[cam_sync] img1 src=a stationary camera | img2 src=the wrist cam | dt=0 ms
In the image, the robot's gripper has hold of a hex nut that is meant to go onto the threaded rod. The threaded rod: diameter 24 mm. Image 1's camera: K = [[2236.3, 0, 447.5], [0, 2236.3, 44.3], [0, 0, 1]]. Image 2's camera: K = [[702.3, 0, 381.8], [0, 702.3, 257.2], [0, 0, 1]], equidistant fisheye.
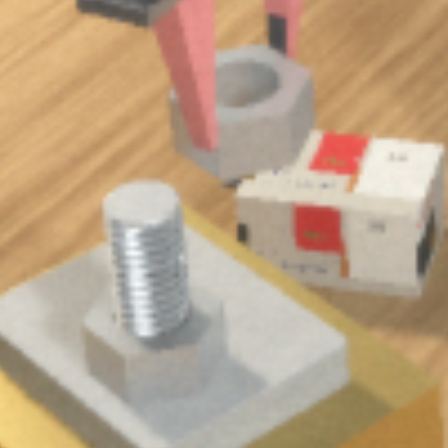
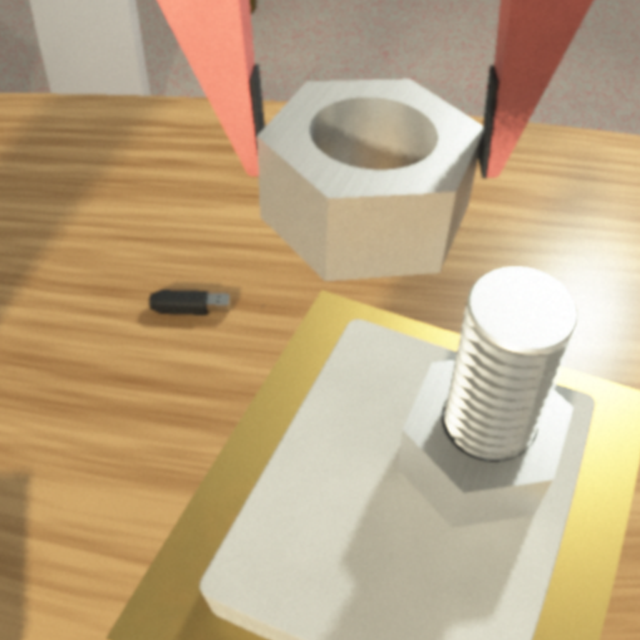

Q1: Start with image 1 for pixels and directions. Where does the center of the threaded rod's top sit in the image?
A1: (142, 201)
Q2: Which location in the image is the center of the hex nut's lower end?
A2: (245, 138)
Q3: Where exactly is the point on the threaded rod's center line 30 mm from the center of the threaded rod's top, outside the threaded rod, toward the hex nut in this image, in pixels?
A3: (133, 118)
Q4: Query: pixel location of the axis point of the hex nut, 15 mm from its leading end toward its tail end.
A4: (241, 98)
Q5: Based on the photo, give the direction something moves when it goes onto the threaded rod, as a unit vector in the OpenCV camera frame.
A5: [0.01, 0.85, 0.53]
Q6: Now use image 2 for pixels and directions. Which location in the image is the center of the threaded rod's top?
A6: (524, 305)
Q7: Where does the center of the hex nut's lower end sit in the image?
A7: (366, 211)
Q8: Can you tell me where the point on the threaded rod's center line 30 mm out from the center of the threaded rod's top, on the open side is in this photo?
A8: (555, 190)
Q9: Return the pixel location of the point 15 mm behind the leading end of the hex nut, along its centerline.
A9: (372, 153)
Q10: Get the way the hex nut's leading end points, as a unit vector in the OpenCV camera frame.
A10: [-0.08, 0.71, 0.70]
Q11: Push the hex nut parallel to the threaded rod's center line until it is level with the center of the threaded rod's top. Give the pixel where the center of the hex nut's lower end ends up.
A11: (365, 240)
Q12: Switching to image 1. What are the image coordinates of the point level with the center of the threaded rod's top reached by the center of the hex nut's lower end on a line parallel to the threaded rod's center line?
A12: (246, 159)
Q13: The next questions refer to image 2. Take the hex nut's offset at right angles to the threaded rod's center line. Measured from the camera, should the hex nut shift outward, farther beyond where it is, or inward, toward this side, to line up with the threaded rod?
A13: Inward
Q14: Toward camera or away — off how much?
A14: 12.3 mm away from the camera.
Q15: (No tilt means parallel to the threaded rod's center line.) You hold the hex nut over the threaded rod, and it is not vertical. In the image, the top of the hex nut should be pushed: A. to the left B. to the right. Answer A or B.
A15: A
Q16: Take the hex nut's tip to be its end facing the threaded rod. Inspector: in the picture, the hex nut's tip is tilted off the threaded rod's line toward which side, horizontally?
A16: Left
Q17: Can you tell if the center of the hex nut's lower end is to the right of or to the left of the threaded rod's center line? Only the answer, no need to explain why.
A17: Left
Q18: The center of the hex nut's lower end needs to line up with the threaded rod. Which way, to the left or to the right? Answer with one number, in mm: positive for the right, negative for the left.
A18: +34.8
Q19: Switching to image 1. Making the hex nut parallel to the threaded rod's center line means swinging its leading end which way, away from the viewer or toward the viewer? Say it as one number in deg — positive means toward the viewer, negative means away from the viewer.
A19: +1.8
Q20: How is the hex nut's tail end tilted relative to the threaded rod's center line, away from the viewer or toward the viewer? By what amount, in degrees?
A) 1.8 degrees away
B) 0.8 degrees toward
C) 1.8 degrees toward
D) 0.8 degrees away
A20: C
